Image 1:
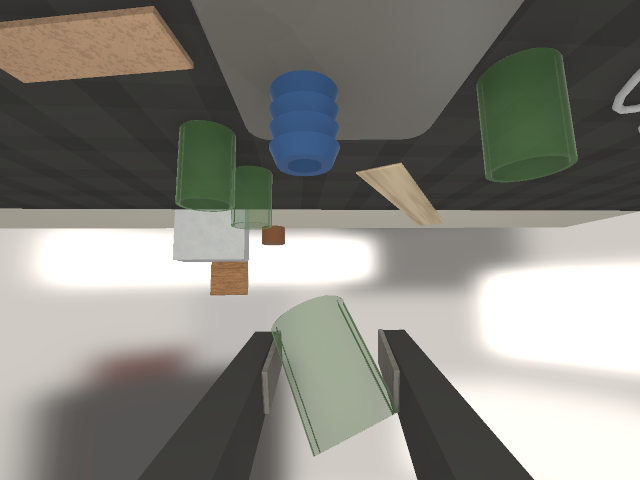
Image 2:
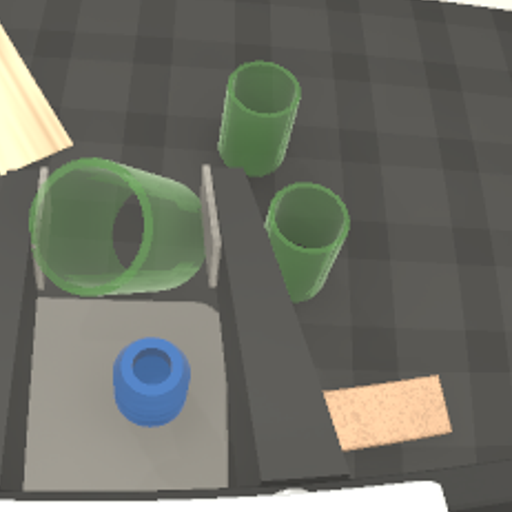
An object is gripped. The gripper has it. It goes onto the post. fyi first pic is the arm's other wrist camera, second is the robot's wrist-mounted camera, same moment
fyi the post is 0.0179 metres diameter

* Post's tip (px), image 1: (304, 166)
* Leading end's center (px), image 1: (308, 316)
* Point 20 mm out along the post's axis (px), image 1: (305, 245)
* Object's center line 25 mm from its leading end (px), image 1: (348, 412)
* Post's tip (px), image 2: (152, 366)
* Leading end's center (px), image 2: (156, 234)
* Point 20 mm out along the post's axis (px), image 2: (154, 332)
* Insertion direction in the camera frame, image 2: [-0.01, 0.57, 0.82]
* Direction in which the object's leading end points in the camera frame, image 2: [0.37, 0.12, 0.92]
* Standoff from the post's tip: 38.1 mm
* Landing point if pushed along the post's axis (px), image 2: (152, 315)
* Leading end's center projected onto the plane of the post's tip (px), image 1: (306, 182)
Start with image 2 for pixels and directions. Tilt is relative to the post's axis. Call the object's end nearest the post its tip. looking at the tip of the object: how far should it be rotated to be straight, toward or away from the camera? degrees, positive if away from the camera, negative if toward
-28.6°
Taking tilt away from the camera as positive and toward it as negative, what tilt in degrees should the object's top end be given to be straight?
+28.6°
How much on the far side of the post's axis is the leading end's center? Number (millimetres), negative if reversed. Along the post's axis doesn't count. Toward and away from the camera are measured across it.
12.4
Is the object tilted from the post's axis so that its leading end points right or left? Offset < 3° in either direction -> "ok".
Right
